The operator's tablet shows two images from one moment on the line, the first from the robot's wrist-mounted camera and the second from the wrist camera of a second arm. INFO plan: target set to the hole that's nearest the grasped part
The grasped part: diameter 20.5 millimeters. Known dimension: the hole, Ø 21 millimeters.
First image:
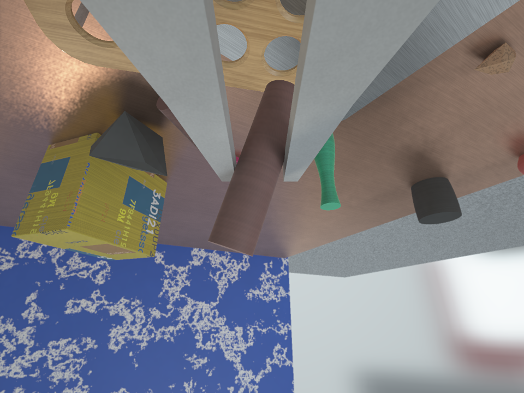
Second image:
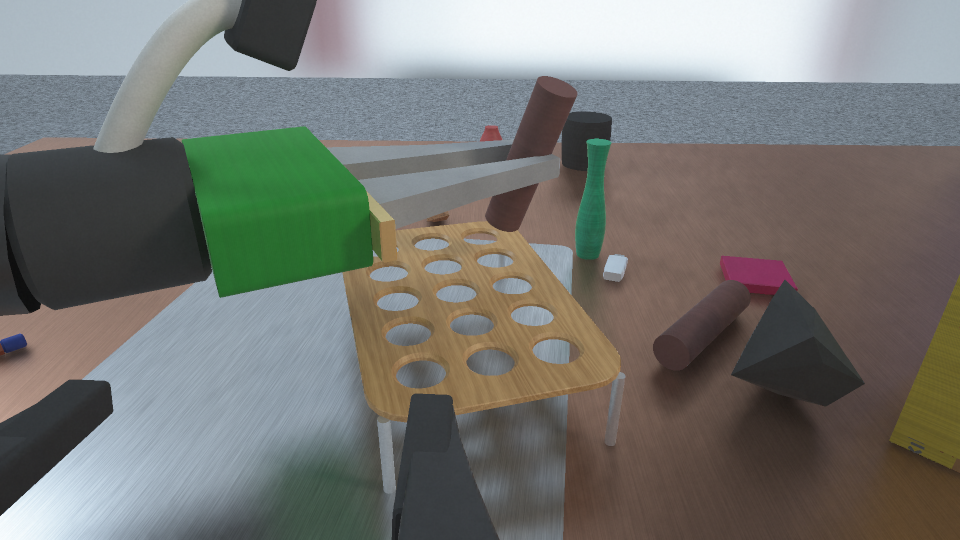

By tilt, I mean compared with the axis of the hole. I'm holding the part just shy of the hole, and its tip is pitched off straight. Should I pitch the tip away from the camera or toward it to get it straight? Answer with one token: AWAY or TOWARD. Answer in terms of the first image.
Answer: AWAY

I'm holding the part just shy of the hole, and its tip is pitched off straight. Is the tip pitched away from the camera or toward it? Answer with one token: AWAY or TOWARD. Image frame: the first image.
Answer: TOWARD

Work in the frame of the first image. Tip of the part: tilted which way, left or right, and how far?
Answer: 19° to the right

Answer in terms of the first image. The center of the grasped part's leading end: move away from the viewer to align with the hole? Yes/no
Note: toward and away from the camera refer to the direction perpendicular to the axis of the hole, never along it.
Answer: No
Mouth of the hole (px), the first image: (283, 57)
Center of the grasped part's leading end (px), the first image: (284, 94)
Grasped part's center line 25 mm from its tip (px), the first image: (269, 137)
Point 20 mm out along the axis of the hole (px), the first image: (285, 84)
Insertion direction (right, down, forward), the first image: [0.00, -0.91, 0.42]
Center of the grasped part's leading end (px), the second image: (502, 220)
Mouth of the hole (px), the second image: (495, 257)
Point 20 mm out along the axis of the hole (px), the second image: (495, 225)
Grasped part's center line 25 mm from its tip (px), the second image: (517, 183)
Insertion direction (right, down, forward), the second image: [-0.01, 0.89, 0.46]
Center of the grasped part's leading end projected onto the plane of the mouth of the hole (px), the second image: (501, 256)
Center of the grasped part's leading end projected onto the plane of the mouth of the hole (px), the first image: (282, 64)
